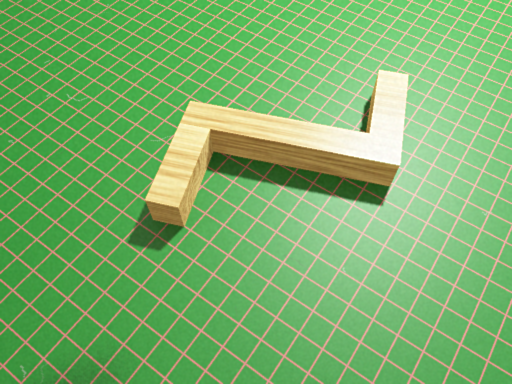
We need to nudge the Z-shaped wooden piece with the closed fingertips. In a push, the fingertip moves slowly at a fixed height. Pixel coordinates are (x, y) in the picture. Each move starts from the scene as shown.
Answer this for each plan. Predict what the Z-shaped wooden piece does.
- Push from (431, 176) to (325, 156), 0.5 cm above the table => It slides along with almost no turn.
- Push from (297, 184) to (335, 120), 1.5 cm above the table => It slides, and turns counterclockwise by about 20° (seen from above).
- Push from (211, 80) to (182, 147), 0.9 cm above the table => It slides, and turns counterclockwise by about 20° (seen from above).
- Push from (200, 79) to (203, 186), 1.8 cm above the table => It slides, and turns counterclockwise by about 35° (seen from above).
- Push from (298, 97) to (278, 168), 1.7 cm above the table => It slides along with almost no turn.
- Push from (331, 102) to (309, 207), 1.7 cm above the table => It slides, and turns clockwise by about 35° (seen from above).
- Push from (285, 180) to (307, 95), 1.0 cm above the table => It slides, and turns counterclockwise by about 15° (seen from above).
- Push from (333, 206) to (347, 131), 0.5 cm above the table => It slides, and turns counterclockwise by about 25° (seen from above).
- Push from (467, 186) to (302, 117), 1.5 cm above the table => It slides, and turns counterclockwise by about 15° (seen from above).
